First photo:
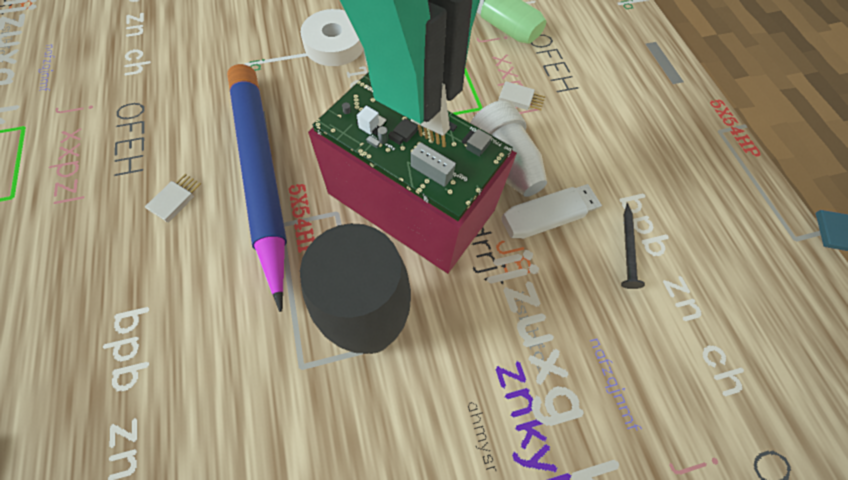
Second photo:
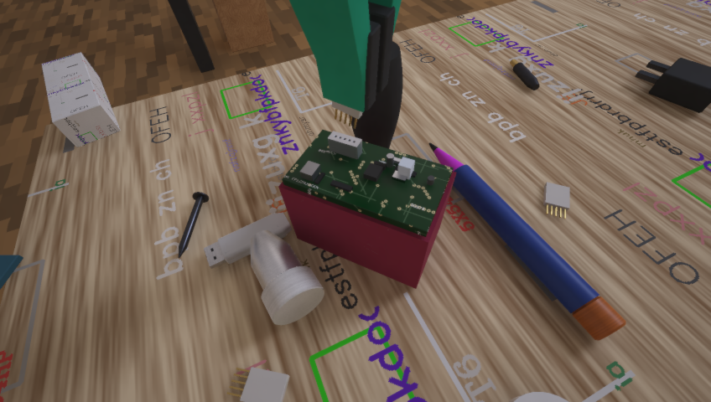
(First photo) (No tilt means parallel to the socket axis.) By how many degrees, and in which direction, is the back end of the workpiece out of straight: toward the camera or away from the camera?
5°, away from the camera
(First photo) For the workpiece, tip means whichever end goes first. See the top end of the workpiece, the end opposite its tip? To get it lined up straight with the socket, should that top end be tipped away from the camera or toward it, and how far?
Toward the camera, 5 degrees.
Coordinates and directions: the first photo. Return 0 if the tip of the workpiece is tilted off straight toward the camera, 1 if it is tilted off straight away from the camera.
0
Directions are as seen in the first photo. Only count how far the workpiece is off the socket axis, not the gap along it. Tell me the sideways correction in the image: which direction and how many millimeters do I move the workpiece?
Right, 1 mm
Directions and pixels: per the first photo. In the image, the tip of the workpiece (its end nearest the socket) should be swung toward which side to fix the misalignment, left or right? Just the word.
left
